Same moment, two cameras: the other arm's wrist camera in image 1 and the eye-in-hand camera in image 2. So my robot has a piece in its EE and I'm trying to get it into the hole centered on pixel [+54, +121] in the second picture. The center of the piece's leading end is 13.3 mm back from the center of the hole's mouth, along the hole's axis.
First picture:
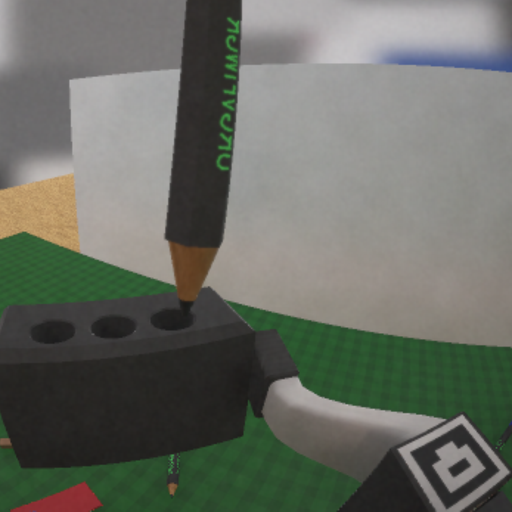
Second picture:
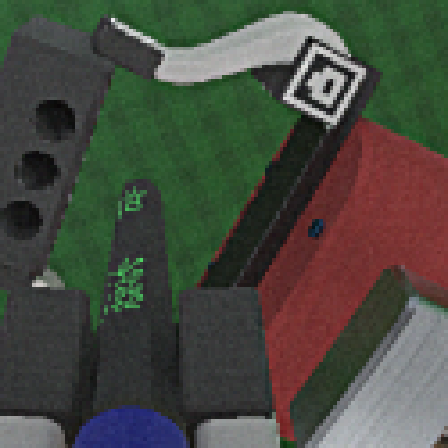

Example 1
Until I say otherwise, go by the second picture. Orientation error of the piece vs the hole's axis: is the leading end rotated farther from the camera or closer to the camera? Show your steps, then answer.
If it were straight, the piece would be seen about 18° from end-on
It's seen about 10° from end-on
Its tail end leans 18 - 10 = 8° closer to the camera, so its leading end points farther from the camera
Answer: Farther
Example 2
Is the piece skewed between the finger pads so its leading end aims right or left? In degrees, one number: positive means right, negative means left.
-2
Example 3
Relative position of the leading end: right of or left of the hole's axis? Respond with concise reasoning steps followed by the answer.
Leading end at (140, 187), hole at (54, 121)
Gap along the axis ≈ 13.3 mm
Pushed straight in, it lands at (142, 170)
Its miss has a component of 99.5 px right
Scale that way ≈ 4.44 px/mm
Offset = 99.5 / 4.44 = 22.4 mm
Answer: Right
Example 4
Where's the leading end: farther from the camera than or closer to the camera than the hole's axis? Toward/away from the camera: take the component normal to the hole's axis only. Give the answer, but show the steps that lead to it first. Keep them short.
The second picture: leading end at (140, 187), hole at (54, 121)
The first picture: leading end at (184, 315), hole at (172, 318)
Let g be the gap along the axis, d the offset away from the second picture's camera, and s the offset to the right in the second picture
s ≈ 22.4 mm
In the second picture it looks 3.1 mm out along the axis: 0.27 g + 0.94 d - 0.2 s = 3.1
In the first picture it looks 0.4 mm out along the axis: 0.87 g - 0.13 d - 0.47 s = 0.4
Solving: g = 13.2 mm, d = 4.3 mm
Answer: Farther
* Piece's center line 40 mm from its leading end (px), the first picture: (213, 36)
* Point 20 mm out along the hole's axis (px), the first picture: (170, 231)
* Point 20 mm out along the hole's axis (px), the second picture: (40, 143)
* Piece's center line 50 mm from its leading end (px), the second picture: (138, 243)
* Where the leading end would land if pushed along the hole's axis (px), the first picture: (184, 383)
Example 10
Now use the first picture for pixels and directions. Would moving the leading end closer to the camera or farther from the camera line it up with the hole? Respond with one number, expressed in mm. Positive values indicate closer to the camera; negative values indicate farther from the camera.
-22.7
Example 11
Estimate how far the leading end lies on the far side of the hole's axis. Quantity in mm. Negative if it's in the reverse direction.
-22.7
